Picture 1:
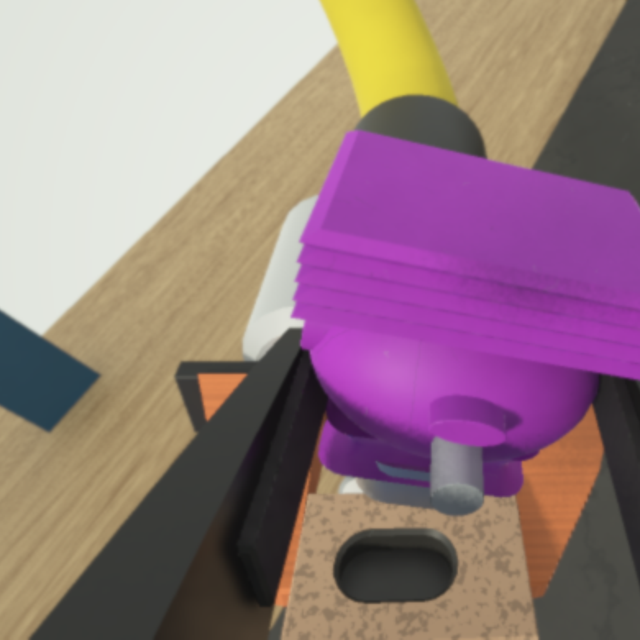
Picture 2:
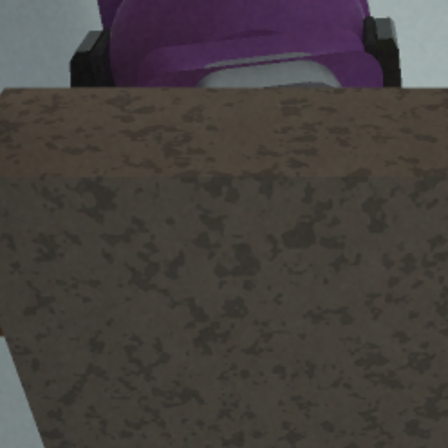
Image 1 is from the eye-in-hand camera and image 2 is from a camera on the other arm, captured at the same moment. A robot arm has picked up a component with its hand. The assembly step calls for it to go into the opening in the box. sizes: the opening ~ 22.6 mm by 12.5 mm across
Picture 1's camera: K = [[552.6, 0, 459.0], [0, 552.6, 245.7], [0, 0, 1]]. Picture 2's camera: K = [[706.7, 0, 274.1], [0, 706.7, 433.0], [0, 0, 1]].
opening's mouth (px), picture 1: (396,563)
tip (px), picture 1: (416,476)
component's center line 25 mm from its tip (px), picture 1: (451,372)
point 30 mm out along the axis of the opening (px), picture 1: (396,467)
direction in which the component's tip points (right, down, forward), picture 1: [-0.24, 0.82, 0.52]
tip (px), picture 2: (273,130)
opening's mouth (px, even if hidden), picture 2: (305,245)
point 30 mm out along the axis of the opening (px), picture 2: (298,117)
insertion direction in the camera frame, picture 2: [0.00, 0.73, -0.68]
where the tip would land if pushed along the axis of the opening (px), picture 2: (272,255)
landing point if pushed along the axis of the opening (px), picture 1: (413,569)
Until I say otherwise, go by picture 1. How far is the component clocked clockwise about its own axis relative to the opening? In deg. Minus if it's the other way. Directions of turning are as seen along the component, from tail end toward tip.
2.6
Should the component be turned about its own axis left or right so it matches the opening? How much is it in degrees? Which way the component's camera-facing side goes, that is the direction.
right, 2.6°
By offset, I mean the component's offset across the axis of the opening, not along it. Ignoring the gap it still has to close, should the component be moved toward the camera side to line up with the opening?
No
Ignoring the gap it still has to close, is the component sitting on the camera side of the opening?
Yes
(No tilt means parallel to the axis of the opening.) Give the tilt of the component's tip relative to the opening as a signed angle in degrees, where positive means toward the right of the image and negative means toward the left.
-10.5°
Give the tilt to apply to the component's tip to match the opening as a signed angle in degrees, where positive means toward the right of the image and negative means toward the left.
+10.5°
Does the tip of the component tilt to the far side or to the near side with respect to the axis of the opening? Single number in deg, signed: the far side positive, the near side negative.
0.8
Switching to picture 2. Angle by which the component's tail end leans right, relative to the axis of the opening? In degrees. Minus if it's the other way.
-10.5
